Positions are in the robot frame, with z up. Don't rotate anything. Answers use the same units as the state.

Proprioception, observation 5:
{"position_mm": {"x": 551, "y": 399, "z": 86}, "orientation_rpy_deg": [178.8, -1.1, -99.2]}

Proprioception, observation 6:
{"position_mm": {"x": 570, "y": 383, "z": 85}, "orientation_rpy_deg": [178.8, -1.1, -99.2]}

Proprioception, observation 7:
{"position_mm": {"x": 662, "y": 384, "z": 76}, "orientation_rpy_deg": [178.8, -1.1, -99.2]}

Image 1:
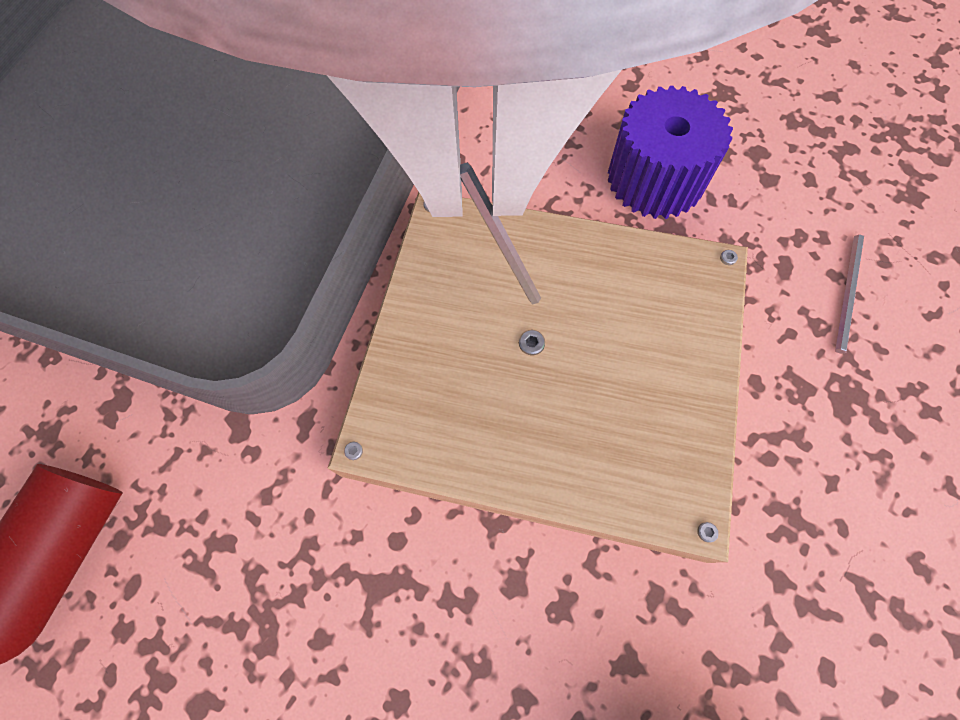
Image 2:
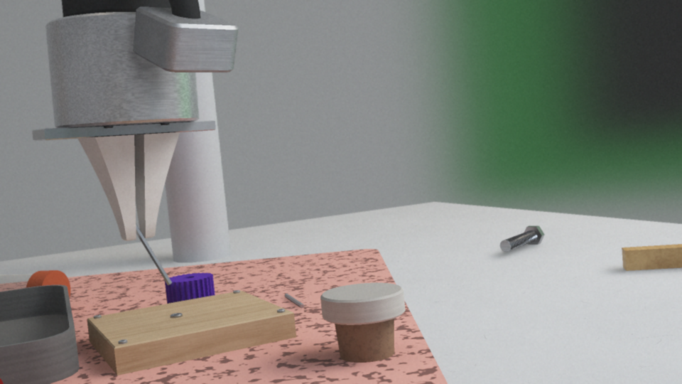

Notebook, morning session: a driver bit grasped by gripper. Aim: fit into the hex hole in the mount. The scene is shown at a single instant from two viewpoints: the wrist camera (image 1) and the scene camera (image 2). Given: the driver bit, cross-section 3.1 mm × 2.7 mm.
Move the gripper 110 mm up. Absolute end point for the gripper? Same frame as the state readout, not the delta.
{"x": 662, "y": 384, "z": 186}
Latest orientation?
[178.8, -1.1, -99.2]
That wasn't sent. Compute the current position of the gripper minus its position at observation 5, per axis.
{"x": 111, "y": -15, "z": -10}
